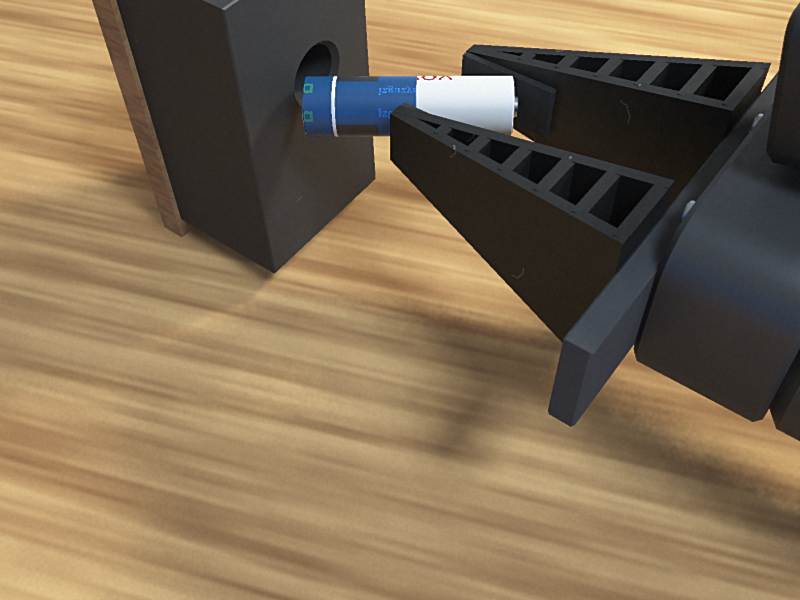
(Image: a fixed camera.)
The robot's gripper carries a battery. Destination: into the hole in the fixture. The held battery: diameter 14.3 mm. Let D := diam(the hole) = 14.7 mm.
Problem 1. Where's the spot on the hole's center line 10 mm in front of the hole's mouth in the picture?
(348, 89)
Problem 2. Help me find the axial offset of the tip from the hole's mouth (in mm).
5.0
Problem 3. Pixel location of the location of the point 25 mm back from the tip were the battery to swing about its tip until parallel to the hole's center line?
(388, 146)
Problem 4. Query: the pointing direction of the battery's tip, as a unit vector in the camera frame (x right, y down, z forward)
[-1.00, -0.01, 0.05]
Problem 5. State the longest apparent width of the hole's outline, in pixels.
59
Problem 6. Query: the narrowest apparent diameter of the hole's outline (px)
33
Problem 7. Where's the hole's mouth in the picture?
(317, 74)
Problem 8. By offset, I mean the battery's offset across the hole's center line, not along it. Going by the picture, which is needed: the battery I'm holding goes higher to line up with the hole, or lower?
higher
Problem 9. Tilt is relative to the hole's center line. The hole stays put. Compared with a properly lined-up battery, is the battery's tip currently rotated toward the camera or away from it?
The tip is rotated 24° toward the camera.
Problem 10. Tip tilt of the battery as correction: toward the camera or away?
As correction, the tip should be tilted 24° away from the camera.
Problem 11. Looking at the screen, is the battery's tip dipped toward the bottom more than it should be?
Yes
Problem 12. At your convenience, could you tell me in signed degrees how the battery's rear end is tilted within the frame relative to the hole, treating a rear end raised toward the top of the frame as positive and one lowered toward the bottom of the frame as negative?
+25°
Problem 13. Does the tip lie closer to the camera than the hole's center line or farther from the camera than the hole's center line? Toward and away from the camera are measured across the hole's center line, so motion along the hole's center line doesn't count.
Closer
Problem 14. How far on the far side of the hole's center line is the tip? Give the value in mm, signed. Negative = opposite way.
-6.5
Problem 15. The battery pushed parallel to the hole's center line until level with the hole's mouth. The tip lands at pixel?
(290, 98)
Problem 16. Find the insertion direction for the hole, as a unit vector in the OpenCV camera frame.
[-0.81, -0.45, 0.39]
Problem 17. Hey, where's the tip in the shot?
(306, 106)
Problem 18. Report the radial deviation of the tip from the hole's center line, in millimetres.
10.4
